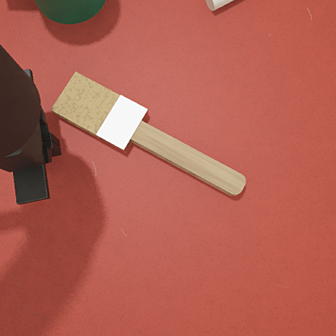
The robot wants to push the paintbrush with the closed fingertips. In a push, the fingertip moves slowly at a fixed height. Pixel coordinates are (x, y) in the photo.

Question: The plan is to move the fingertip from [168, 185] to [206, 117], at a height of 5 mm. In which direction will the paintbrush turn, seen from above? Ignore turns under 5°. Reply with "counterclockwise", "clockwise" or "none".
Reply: counterclockwise
